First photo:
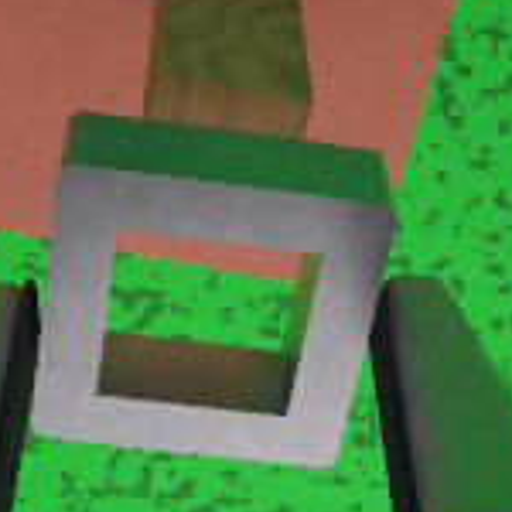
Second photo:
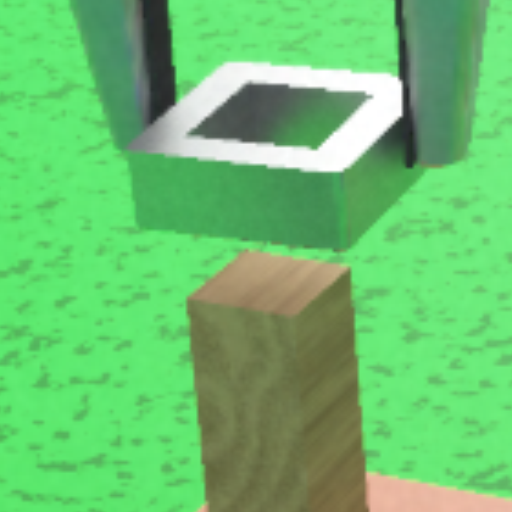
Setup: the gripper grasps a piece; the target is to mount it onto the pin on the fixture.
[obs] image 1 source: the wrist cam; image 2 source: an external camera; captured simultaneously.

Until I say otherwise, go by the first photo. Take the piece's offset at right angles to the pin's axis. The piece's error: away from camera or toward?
Away from the camera.
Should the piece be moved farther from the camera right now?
No
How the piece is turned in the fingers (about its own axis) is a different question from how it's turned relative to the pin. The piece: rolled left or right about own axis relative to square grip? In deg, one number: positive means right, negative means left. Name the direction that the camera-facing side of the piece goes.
+10
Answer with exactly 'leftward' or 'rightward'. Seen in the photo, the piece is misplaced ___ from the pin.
leftward
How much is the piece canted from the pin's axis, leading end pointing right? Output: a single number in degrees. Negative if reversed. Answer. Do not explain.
-1
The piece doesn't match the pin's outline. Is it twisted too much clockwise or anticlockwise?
anticlockwise
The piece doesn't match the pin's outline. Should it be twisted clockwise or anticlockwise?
clockwise
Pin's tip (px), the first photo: [220, 156]
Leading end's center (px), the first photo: [205, 264]
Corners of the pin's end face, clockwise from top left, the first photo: [159, 73], [313, 103], [277, 234], [131, 207]
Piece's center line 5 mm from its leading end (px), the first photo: [205, 298]
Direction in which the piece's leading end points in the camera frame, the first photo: [-0.02, -0.57, 0.82]
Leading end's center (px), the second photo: [289, 192]
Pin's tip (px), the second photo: [268, 282]
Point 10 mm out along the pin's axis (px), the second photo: [261, 195]
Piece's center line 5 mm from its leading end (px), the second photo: [285, 149]
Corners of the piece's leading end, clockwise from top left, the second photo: [131, 229], [235, 136], [442, 157], [348, 254]
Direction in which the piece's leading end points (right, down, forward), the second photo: [0.07, 0.90, 0.44]
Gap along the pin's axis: 7.8 mm
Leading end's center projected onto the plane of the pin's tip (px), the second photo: [295, 259]
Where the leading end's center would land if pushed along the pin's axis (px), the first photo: [206, 215]
